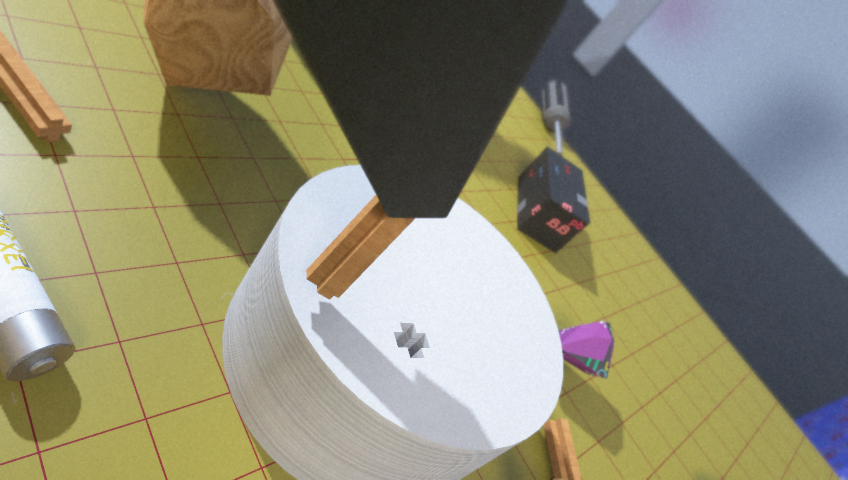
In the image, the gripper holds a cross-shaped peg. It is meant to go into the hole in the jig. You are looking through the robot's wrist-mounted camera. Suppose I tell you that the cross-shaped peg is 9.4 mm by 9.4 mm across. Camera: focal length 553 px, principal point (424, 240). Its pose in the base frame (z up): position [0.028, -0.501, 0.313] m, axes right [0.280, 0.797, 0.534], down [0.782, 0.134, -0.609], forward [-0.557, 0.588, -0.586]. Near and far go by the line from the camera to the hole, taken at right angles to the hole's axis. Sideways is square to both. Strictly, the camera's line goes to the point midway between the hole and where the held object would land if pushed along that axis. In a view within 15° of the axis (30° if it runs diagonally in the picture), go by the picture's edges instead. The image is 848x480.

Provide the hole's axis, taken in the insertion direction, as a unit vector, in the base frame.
[0.00, 0.00, -1.00]

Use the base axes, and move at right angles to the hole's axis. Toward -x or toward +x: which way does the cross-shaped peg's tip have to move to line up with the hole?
+x

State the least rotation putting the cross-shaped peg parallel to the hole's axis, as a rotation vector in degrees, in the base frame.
[18, 12, 0]

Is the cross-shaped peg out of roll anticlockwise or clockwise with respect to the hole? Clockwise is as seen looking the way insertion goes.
clockwise

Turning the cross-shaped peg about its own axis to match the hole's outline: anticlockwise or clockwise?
anticlockwise

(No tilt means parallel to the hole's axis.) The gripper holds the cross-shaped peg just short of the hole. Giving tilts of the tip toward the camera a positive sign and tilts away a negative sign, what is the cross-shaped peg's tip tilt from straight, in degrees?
+21°

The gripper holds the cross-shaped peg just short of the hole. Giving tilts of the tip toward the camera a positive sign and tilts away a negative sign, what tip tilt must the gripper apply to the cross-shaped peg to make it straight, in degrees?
-21°

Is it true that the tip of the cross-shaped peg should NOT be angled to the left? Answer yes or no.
yes

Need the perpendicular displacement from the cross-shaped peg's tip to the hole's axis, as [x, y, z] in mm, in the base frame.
[10.7, 26.5, 0.0]

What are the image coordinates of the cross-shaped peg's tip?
(321, 284)

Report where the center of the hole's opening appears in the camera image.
(412, 340)

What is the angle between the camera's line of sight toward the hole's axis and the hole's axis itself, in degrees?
46 degrees

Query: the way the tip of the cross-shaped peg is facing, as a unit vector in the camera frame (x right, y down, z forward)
[-0.68, 0.69, 0.25]

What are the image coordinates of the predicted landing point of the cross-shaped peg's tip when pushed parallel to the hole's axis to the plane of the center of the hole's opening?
(311, 298)

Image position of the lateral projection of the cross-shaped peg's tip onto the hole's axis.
(423, 328)

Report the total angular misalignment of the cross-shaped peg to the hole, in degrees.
21 degrees
